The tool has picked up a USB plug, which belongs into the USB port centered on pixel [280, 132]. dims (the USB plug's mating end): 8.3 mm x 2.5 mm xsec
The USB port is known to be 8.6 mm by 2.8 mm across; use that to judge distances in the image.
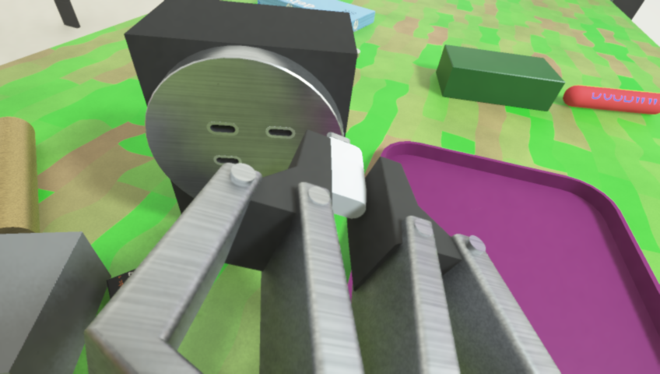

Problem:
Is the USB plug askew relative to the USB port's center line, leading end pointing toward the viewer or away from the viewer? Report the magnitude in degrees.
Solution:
away, 1 degree
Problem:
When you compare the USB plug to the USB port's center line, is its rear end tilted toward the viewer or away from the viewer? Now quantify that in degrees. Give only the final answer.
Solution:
toward, 1 degree
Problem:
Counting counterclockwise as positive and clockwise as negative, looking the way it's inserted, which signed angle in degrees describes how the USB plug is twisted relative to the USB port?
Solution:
-19°
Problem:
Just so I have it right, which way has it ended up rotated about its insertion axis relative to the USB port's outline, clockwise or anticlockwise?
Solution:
Clockwise
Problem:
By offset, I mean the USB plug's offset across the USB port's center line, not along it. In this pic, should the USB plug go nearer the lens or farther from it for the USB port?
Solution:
Farther
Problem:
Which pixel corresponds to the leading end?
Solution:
(338, 137)
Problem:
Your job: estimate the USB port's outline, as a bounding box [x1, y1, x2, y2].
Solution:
[268, 128, 292, 136]
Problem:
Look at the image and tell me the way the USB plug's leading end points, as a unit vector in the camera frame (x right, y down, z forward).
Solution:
[0.00, -0.68, 0.74]
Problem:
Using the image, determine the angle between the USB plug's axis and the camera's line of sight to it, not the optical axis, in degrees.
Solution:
34 degrees
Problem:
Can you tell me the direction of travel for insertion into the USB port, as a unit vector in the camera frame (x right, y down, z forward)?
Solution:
[-0.02, -0.69, 0.73]
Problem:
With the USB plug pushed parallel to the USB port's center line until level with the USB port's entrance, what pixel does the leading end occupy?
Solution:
(337, 120)
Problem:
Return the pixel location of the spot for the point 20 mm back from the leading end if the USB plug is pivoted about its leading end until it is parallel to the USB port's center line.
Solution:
(341, 178)
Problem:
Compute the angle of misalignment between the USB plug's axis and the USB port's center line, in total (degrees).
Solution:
1 degree
